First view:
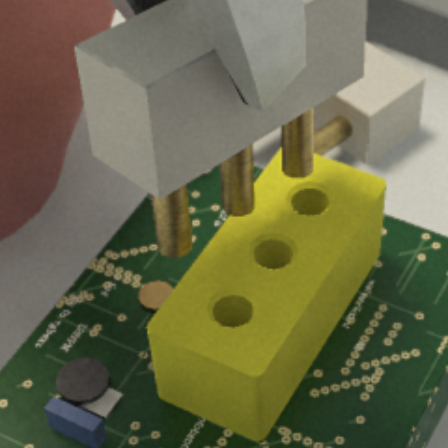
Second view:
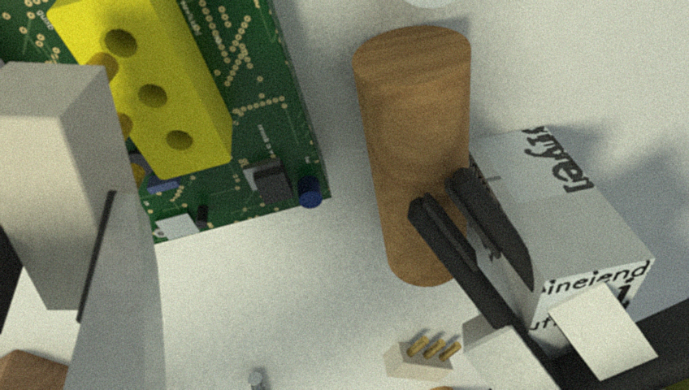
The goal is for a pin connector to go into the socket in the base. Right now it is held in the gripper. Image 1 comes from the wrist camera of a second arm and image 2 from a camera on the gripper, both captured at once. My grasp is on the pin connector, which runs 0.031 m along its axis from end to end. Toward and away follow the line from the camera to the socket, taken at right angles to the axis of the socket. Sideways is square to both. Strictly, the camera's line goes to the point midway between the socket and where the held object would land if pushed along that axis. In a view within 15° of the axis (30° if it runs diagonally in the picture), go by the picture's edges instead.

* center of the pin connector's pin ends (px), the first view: (238, 206)
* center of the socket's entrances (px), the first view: (273, 250)
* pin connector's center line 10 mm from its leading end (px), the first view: (235, 148)
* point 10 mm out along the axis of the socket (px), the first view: (272, 202)
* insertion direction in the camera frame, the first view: [0.01, 0.61, 0.79]
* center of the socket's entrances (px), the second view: (152, 98)
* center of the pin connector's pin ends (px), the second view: (120, 122)
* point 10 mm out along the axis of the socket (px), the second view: (144, 125)
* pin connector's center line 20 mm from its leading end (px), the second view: (81, 183)
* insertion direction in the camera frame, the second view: [-0.15, -0.68, 0.72]
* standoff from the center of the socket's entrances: 6.7 mm
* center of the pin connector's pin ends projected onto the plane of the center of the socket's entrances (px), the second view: (127, 104)
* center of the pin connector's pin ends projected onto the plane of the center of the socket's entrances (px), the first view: (240, 237)
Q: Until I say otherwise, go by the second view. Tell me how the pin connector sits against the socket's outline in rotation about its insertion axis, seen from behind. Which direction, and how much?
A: Clockwise, 17 degrees
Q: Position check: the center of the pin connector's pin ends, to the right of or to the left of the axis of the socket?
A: left
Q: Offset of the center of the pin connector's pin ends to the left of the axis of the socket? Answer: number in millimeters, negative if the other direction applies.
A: +4.1
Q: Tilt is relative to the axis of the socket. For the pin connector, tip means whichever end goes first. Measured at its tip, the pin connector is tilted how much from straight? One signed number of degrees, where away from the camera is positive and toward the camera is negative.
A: +2°
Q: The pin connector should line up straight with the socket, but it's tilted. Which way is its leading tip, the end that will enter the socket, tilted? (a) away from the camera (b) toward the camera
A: a
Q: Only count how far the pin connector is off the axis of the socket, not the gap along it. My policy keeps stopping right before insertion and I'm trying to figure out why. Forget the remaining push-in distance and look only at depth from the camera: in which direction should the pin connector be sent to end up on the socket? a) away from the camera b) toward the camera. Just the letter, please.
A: b
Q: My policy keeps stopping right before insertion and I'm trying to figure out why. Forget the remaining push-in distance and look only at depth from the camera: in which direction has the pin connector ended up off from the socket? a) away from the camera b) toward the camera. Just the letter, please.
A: a
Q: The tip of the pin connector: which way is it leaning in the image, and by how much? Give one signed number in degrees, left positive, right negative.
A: -6°
